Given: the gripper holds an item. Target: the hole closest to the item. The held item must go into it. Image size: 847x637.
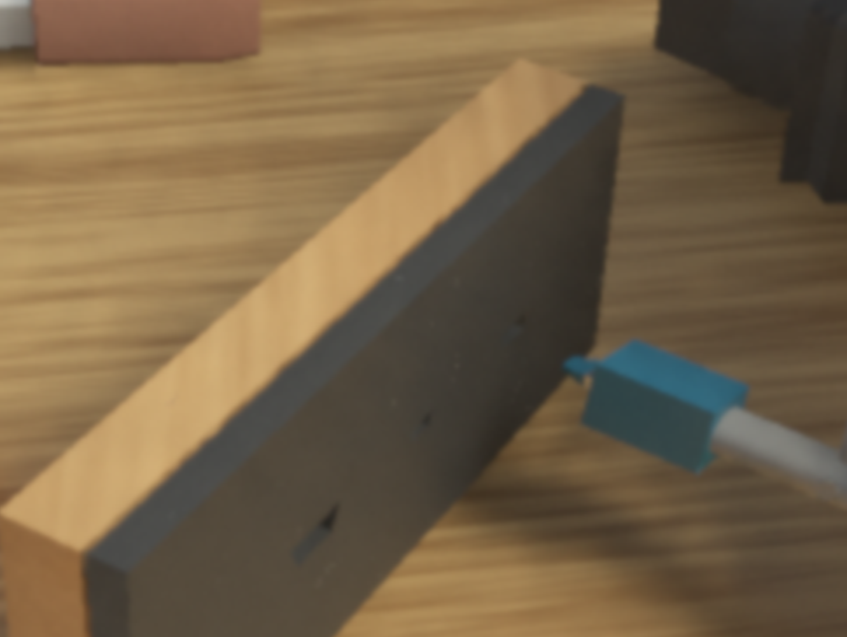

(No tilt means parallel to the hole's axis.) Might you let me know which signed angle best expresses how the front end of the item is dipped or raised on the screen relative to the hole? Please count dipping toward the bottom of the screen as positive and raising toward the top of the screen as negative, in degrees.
-2°
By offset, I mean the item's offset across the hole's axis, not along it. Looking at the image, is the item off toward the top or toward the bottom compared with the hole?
It's off toward the bottom of the image.
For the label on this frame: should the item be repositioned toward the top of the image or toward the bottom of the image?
Top
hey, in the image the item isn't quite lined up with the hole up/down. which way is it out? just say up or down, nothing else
down
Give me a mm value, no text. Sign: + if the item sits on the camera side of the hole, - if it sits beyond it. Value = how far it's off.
-1.8
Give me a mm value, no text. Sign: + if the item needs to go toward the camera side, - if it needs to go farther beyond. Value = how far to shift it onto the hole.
1.8
